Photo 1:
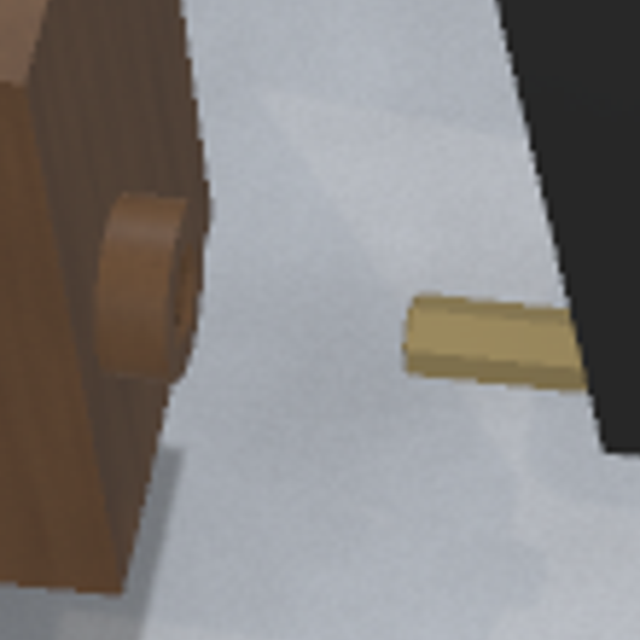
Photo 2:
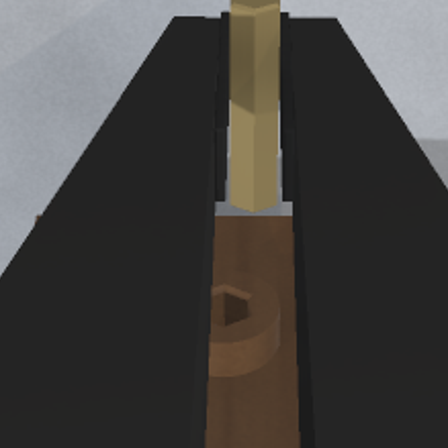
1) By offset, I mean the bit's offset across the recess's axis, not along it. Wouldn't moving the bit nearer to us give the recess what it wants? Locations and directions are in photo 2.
No

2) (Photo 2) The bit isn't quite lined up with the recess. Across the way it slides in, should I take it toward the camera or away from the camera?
away

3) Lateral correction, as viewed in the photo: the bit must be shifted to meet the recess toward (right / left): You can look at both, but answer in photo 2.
Left
